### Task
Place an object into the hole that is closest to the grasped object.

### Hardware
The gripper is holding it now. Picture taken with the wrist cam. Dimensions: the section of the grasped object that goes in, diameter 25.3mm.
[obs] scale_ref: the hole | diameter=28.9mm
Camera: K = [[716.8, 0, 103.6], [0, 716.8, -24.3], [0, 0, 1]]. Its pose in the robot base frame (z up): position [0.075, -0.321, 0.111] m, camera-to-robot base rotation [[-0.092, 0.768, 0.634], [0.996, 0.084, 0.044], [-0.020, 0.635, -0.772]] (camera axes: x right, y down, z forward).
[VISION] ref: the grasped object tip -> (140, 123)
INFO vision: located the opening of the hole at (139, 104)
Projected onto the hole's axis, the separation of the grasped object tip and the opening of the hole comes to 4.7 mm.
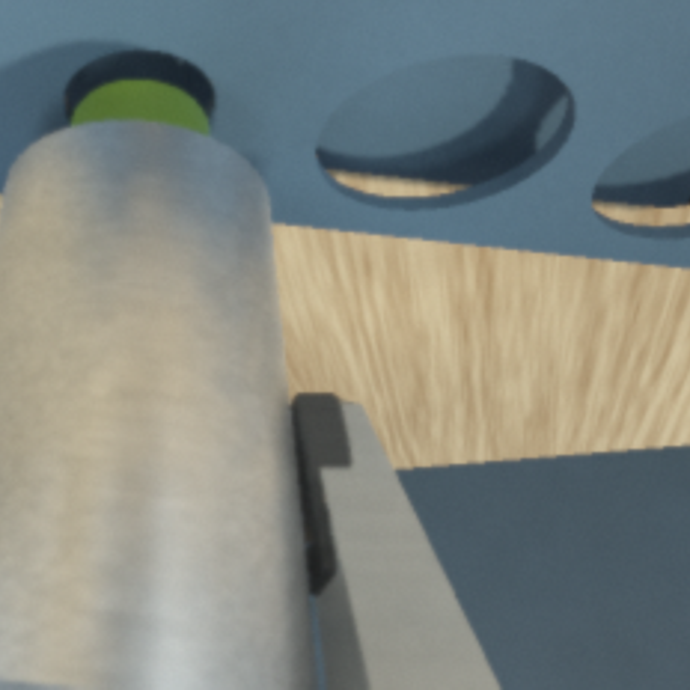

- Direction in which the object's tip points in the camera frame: [0.09, -0.63, 0.77]
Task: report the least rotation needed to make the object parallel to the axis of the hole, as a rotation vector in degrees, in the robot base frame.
[-4, -1, 0]
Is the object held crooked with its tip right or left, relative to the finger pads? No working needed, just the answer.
Right
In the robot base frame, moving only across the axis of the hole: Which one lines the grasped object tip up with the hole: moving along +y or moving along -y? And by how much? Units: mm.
0 mm
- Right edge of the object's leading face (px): (205, 126)
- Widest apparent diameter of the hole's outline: 150 px
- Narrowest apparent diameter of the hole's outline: 99 px
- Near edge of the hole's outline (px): (138, 51)
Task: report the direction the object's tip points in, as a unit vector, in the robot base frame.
[-0.01, 0.07, -1.00]
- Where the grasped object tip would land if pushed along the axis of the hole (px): (140, 104)
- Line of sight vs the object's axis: 51°
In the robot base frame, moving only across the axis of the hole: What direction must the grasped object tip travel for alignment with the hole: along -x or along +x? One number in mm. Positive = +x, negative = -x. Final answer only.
0
